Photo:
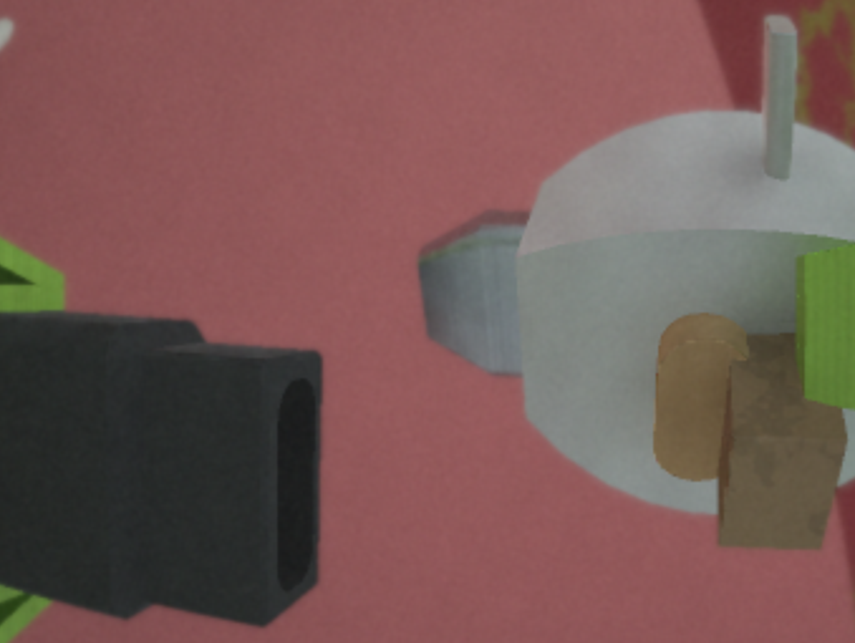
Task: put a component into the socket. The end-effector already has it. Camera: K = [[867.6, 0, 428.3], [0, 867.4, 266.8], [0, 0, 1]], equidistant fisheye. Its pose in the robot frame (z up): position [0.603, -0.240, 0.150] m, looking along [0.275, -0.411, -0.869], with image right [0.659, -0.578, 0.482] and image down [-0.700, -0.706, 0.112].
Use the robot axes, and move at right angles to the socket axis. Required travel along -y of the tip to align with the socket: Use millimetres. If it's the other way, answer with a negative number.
+4
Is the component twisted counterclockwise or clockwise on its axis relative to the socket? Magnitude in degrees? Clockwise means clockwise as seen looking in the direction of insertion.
counterclockwise, 31°
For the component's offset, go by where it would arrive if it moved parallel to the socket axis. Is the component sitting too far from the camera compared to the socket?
Yes
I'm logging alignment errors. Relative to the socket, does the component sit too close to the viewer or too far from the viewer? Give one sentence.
It sits too far from the viewer.
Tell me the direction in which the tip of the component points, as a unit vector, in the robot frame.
[-0.53, 0.46, -0.71]
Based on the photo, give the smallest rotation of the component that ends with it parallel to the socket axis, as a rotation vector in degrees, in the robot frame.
[1, 1, 0]
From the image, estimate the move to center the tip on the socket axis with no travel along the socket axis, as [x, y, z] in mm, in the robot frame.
[-12.7, -3.7, 7.5]
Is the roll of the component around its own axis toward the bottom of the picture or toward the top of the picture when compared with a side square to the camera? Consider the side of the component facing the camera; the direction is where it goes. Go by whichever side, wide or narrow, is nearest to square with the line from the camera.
down
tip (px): (426, 292)
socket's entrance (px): (296, 485)
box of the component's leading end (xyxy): [416, 240, 436, 343]
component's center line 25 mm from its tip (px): (790, 306)
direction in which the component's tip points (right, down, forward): [-0.96, -0.03, 0.28]
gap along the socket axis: 6 mm
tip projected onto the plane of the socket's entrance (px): (348, 289)
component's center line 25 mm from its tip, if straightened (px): (789, 305)
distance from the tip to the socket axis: 15 mm
